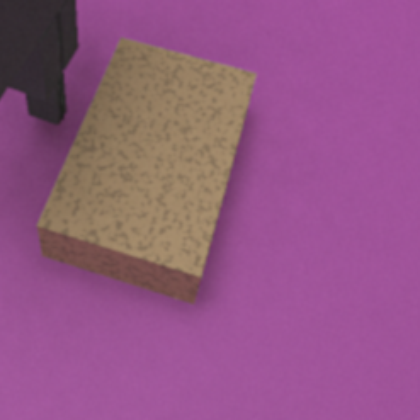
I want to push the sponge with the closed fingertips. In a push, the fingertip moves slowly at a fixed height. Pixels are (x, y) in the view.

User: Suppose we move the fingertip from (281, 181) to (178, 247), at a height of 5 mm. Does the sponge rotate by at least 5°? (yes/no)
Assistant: yes
